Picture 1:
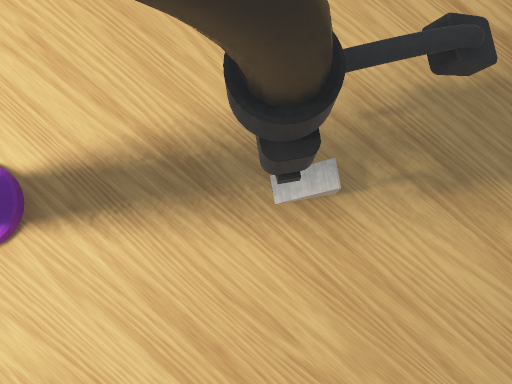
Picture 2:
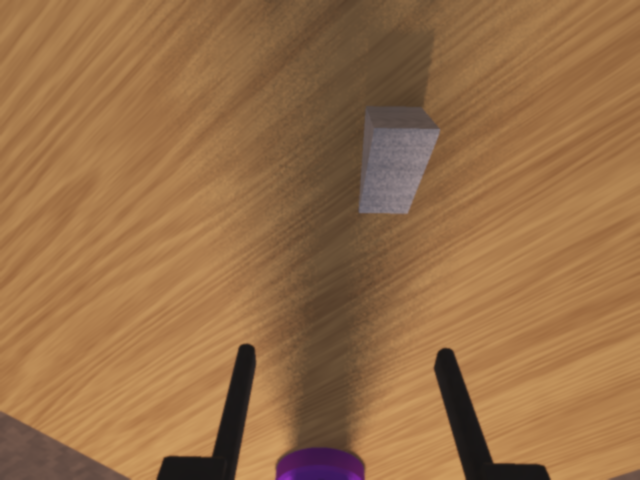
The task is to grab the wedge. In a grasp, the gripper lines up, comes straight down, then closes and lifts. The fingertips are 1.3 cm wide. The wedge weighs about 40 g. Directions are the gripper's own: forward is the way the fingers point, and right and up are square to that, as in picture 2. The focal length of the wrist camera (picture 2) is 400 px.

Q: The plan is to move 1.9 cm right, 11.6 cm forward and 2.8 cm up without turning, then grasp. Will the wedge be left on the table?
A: No

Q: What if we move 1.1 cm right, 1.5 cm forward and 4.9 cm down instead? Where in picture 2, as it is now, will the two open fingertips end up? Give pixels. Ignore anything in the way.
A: [293, 404] and [433, 407]

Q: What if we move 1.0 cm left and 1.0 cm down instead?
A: [231, 371] and [402, 375]

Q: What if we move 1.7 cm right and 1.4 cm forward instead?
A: [305, 326] and [469, 330]

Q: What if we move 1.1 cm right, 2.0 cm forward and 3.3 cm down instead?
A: [293, 371] and [436, 374]
